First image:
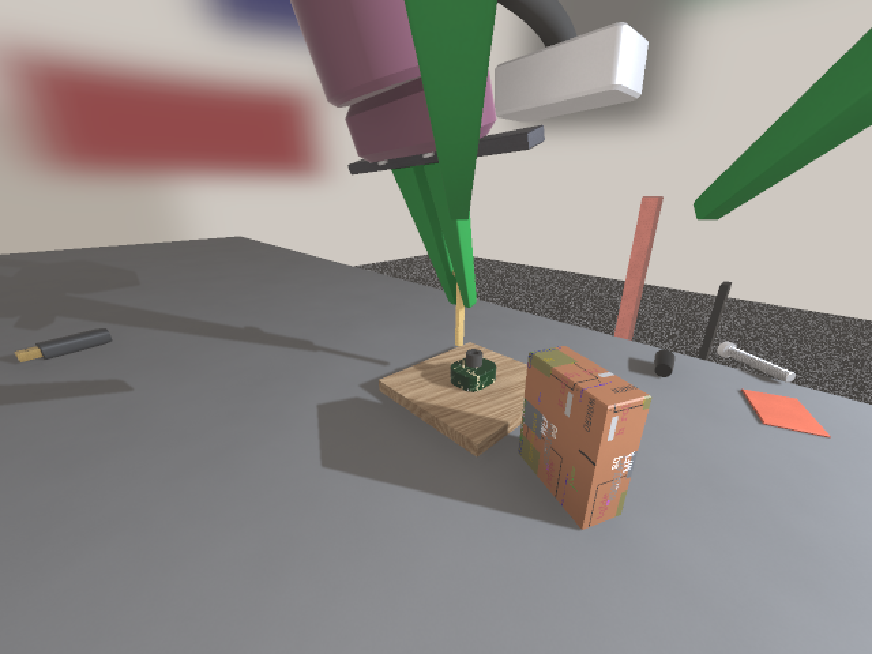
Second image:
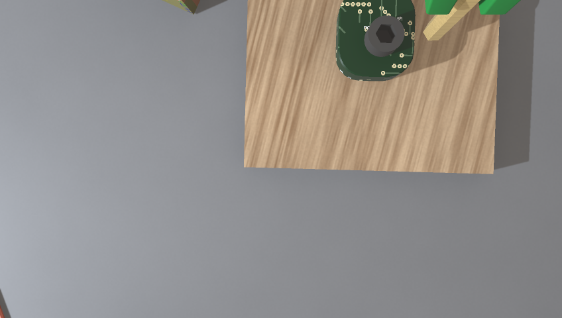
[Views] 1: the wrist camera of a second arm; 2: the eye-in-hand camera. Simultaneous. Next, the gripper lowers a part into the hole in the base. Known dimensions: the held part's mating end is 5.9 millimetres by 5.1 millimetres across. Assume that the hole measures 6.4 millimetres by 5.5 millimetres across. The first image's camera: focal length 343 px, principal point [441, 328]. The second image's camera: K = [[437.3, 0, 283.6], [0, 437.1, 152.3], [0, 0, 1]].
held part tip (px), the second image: [432, 32]

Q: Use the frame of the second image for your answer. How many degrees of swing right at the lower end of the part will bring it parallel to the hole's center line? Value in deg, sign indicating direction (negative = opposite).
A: -2
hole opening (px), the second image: [386, 33]
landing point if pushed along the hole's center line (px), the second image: [431, 33]
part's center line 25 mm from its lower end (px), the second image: [459, 3]
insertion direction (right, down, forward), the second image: [0.04, -0.03, 1.00]
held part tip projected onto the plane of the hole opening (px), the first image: [459, 346]
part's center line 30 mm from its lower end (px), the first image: [460, 302]
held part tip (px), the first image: [459, 344]
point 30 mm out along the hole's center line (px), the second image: [411, 1]
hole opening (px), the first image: [474, 352]

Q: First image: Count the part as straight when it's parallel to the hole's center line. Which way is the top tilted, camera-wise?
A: Toward the camera.
